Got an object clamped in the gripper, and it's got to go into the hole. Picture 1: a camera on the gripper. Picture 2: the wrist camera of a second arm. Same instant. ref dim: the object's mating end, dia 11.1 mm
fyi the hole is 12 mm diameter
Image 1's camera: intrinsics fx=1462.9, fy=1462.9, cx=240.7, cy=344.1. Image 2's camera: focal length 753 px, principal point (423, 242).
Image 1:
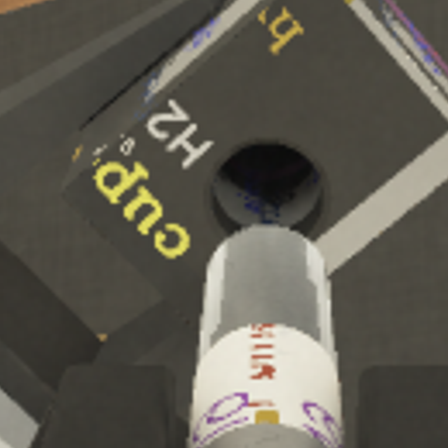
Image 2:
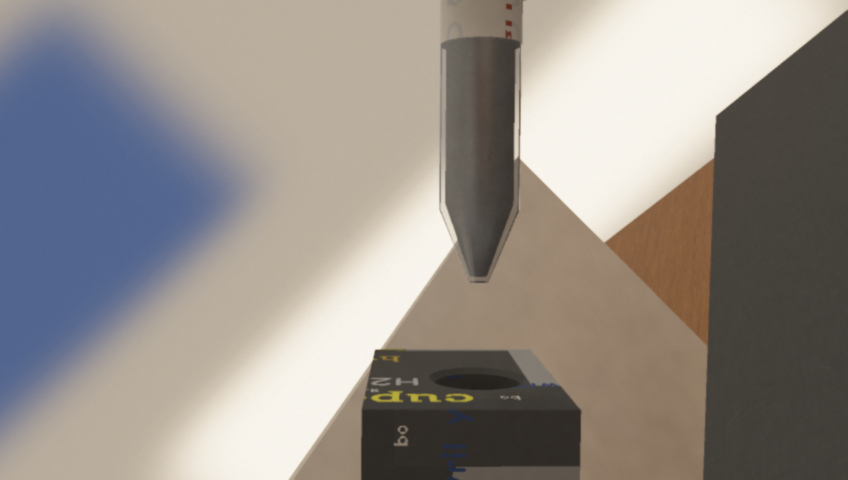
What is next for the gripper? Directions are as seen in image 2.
It's lined up and straight, so slide it straight in.
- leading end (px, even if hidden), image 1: (267, 244)
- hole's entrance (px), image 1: (267, 199)
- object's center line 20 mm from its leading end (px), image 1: (266, 327)
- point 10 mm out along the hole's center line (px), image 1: (267, 232)
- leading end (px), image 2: (478, 281)
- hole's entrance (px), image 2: (477, 378)
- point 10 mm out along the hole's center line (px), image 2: (478, 306)
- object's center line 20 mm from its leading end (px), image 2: (479, 136)
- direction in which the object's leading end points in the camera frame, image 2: [-0.01, 1.00, 0.05]
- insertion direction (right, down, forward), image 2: [-0.01, 1.00, 0.05]
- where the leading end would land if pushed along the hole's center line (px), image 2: (477, 378)
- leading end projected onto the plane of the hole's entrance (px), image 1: (267, 199)
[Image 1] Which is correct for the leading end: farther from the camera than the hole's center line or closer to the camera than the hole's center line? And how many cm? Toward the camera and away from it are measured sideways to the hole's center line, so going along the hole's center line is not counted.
0.00 cm
